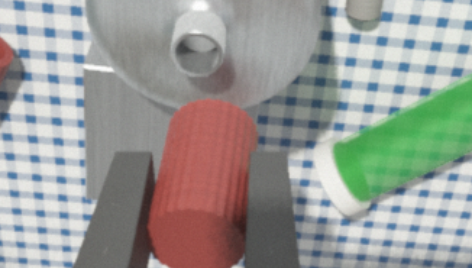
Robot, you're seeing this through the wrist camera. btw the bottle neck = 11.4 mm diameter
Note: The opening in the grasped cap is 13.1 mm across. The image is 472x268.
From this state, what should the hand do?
Tilt the grasped cap's tail end 5° closer to the camera, pivoting on its leading end. Shift the grasped cap 0.0058 m left and 0.0074 m closer to the camera. Then slide it straight on.
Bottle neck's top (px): (196, 55)
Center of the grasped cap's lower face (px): (213, 133)
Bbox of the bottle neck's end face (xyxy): [170, 31, 223, 77]
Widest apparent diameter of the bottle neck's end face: 54 px
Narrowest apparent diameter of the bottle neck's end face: 45 px
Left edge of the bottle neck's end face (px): (170, 50)
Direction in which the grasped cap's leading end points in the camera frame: [0.05, -0.70, 0.71]
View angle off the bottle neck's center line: 33°
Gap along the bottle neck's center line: 0.0166 m
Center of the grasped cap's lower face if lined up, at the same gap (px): (189, 99)
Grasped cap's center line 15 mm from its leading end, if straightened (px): (207, 180)
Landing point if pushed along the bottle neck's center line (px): (219, 88)
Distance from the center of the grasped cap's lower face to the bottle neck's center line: 0.0095 m
